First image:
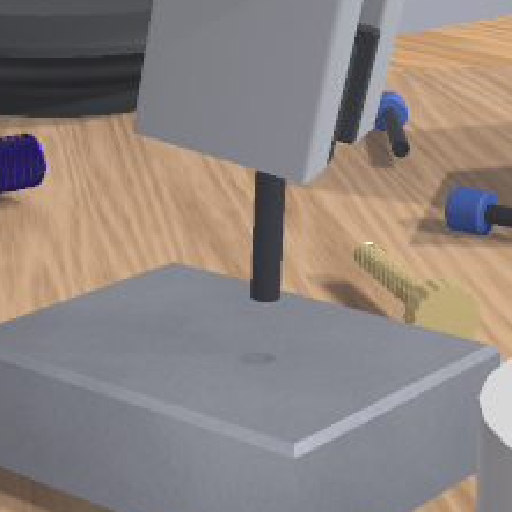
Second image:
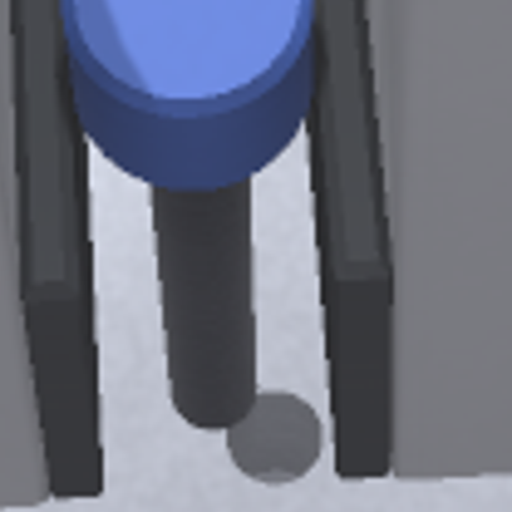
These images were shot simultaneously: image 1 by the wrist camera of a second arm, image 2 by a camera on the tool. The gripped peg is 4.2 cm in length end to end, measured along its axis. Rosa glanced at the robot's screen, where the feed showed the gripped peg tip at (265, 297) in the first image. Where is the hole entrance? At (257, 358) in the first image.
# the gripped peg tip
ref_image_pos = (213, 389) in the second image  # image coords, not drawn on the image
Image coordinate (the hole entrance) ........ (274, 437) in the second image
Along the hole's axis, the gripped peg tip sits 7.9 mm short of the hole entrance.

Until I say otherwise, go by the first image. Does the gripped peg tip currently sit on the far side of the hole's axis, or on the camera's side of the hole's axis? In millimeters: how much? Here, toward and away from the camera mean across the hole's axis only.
far side, 3 mm
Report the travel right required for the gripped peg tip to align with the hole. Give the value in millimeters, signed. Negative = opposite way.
-1
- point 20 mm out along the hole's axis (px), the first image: (255, 217)
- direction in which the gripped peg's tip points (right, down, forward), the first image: [-0.05, 0.95, 0.29]
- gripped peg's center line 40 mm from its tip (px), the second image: (188, 19)
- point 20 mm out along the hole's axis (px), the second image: (273, 310)
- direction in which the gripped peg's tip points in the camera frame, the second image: [0.04, 0.40, 0.92]
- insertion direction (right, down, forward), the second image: [0.03, 0.35, 0.94]
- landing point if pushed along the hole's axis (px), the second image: (216, 436)
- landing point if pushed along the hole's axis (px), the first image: (265, 351)
